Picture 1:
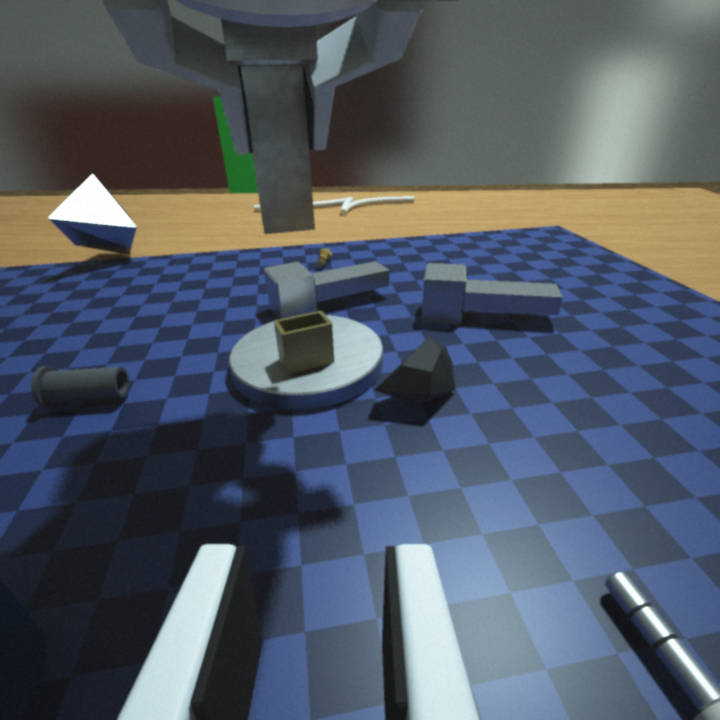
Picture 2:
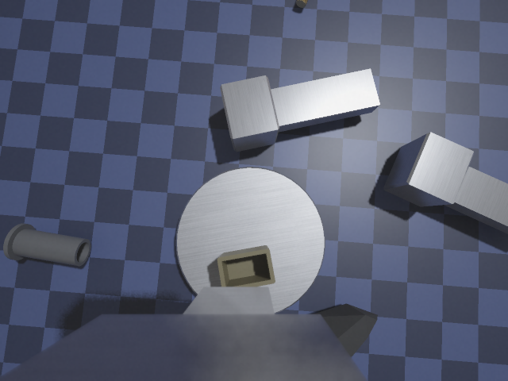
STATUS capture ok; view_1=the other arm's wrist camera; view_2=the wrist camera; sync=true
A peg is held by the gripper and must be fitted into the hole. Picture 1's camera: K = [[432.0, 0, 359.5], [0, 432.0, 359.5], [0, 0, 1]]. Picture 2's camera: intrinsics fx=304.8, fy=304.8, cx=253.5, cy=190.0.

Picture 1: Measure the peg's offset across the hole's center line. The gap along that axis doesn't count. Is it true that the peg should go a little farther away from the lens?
Yes
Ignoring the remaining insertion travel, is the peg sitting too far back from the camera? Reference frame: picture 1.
No.
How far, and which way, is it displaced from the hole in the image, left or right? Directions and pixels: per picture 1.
1.6 mm left
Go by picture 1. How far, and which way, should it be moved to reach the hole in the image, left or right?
1.6 mm right
